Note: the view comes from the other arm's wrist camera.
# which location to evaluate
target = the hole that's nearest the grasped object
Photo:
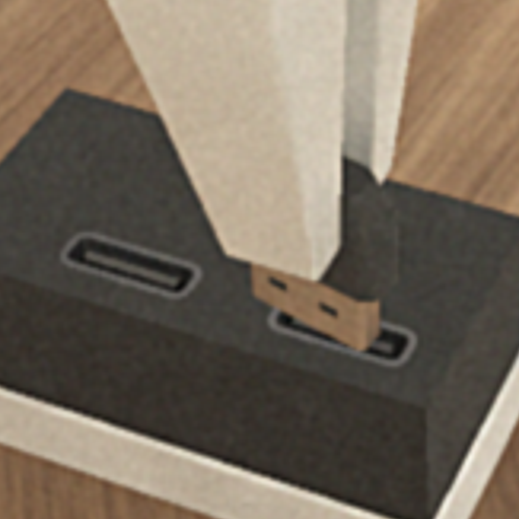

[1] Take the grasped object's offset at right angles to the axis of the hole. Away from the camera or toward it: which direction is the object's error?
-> Toward the camera.
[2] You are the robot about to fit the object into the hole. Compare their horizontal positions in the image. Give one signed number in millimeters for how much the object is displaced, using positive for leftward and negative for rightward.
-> +3.5 mm
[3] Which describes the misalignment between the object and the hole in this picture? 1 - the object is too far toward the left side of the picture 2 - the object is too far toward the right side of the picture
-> 1
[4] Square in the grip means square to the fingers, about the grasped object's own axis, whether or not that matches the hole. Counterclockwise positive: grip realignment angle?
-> +11.2°
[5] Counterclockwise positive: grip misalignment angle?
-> -11.2°
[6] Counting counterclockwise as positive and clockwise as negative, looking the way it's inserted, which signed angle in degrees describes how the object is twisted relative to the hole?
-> -11.2°
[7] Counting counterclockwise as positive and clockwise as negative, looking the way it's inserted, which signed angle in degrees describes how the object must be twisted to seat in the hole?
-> 11.2°
